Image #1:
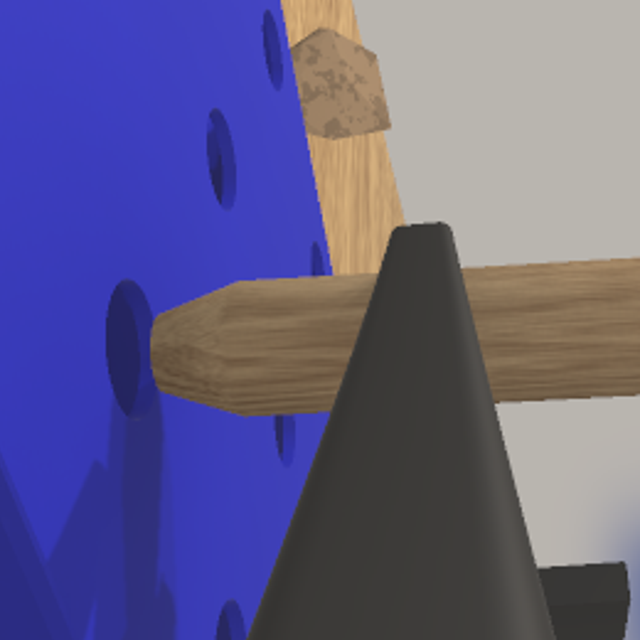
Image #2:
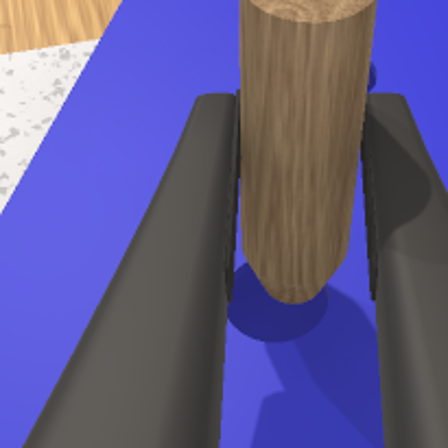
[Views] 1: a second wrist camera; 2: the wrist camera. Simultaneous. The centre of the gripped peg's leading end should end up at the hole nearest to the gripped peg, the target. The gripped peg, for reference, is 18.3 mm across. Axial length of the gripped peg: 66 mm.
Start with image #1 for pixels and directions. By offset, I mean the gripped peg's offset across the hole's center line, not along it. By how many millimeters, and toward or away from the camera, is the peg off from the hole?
3 mm away from the camera.
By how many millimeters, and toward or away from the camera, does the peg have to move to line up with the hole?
3 mm toward the camera.
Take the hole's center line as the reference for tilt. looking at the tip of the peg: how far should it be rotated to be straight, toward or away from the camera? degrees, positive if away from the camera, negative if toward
+1.6°
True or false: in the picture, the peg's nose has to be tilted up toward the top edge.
False
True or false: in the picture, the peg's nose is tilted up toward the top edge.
True
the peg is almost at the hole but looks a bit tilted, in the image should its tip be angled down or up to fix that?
its tip should be angled down.
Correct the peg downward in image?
No
